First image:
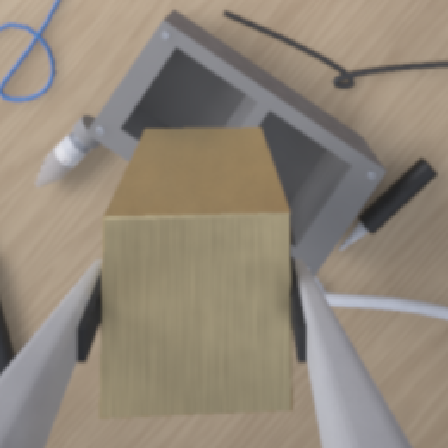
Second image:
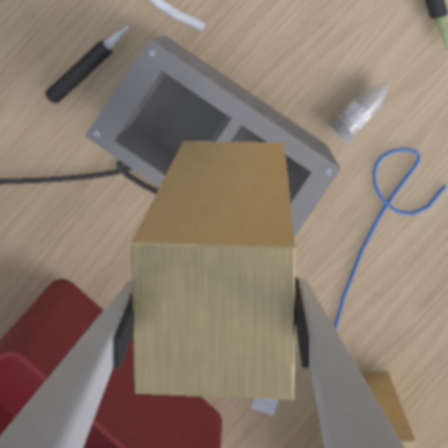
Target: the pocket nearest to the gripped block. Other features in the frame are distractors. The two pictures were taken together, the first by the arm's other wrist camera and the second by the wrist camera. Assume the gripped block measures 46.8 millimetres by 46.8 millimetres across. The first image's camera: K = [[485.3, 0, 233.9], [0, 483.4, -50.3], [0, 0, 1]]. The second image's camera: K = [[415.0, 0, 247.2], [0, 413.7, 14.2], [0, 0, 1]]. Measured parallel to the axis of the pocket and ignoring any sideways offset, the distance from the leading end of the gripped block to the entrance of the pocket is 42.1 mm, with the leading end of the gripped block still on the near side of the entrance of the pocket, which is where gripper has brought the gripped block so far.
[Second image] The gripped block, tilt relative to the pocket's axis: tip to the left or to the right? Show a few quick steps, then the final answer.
Tip at (233, 189)
50 mm back along its center line: (222, 260)
If it were straight, that would be at (228, 249)
The difference has a component of 6.0 px to the left
At about 2.85 px/mm, that's 6.0 / 2.85 = 2.1 mm
Its back end leans asin(2.1 / 50) = 2° that way, so its tip points to the right
So: Right

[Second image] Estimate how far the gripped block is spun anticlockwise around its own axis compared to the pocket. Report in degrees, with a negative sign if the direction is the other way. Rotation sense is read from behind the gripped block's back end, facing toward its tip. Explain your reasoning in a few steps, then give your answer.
Across its tip, its midline runs from (185, 188) to (282, 190)
Matched to the pocket, that would run from (193, 162) to (274, 216)
So it's rolled about 34° anticlockwise
So: 34

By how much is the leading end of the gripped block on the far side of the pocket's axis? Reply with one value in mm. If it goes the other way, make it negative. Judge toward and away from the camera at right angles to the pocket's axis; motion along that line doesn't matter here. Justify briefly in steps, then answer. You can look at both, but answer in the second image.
The second image: tip at (233, 189), pocket at (252, 183)
The first image: tip at (203, 187), pocket at (189, 115)
Let g be the gap along the axis, d the offset away from the second image's camera, and s the offset to the right in the second image
s ≈ -9.8 mm
In the second image it looks 2.3 mm out along the axis: 0.38 g + 0.92 d + 0.05 s = 2.3
In the first image it looks 24.9 mm out along the axis: 0.33 g - 0.92 d + 0.23 s = 24.9
Solving: g = 42.2 mm, d = -14.4 mm
So: -14.4

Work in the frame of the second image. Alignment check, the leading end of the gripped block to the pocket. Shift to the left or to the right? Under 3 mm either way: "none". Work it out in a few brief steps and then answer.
Tip at (233, 189), pocket at (252, 183)
Gap along the axis ≈ 42.1 mm
Pushed straight in, it lands at (236, 158)
Its miss has a component of 17.1 px to the left
Scale that way ≈ 1.75 px/mm
Offset = 17.1 / 1.75 = 9.8 mm
So: Right

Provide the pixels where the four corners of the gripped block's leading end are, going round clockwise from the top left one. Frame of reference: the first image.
(146, 129), (259, 128), (260, 244), (145, 247)

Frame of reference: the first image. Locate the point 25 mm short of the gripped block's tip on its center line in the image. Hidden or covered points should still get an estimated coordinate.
(201, 215)

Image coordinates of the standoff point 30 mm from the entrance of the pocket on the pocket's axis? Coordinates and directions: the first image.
(182, 139)

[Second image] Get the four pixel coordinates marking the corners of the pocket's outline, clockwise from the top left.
(241, 124), (312, 172), (264, 242), (193, 194)

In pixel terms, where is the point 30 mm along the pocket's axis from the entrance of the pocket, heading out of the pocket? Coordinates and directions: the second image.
(253, 208)

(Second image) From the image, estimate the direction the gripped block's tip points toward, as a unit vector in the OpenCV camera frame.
[0.04, -0.08, 1.00]

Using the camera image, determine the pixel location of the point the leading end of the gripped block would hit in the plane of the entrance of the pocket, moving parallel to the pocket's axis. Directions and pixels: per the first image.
(208, 145)

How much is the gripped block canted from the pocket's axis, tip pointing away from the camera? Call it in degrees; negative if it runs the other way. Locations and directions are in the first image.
5

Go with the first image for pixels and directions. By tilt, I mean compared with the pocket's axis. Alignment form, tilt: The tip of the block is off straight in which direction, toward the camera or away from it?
The tip is off straight by 5° away from the camera.
